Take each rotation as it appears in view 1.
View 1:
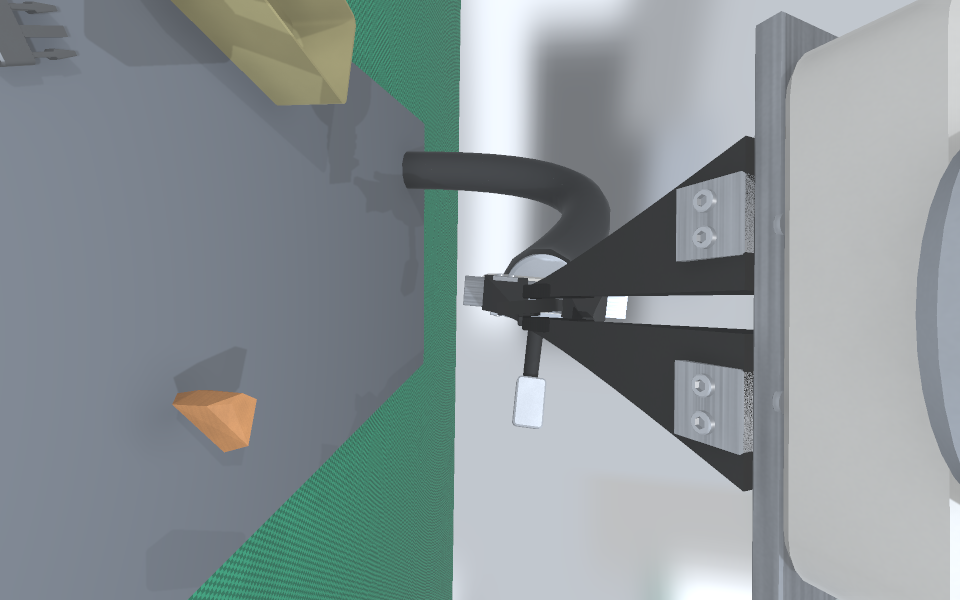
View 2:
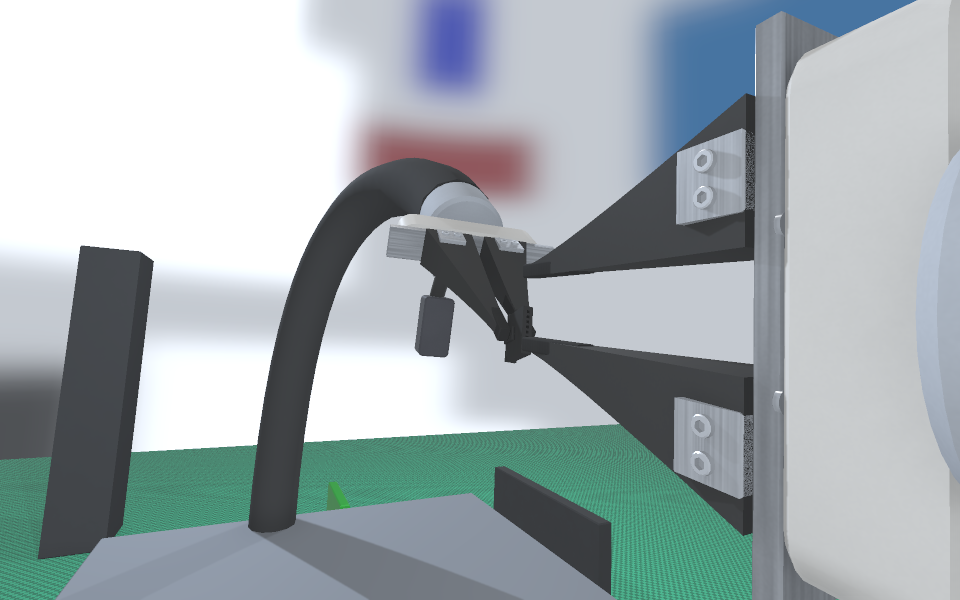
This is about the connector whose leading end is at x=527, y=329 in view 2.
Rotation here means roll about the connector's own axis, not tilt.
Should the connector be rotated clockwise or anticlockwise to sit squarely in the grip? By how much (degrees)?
5° clockwise
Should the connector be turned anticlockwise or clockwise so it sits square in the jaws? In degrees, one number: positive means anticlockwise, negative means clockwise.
-5
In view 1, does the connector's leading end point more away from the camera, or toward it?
away
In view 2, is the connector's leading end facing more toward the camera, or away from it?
toward
